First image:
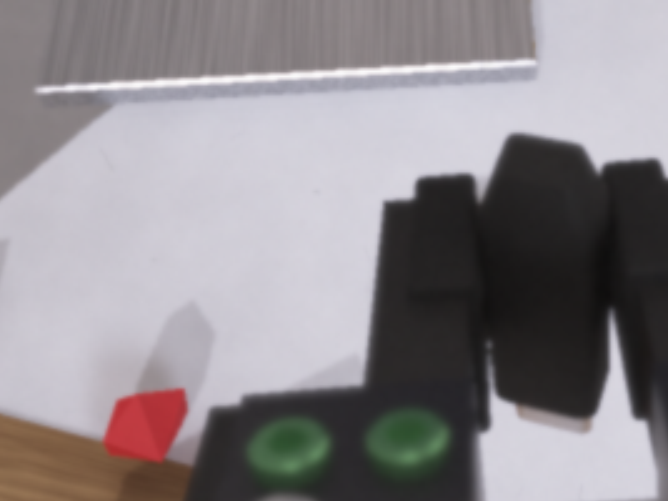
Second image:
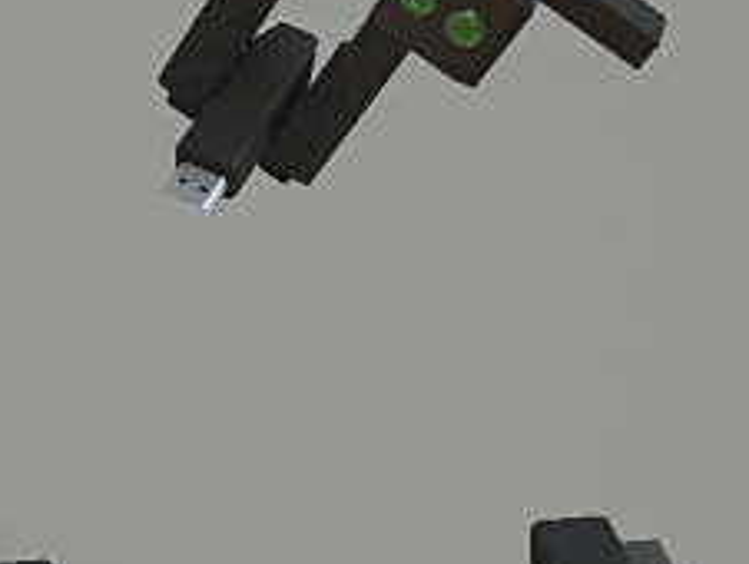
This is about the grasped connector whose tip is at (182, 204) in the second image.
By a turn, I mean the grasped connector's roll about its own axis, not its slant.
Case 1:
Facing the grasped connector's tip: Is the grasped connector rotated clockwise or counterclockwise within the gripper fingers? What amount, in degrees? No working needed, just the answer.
Counterclockwise, 20.2°

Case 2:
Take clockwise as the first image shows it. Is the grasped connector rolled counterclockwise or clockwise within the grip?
Clockwise
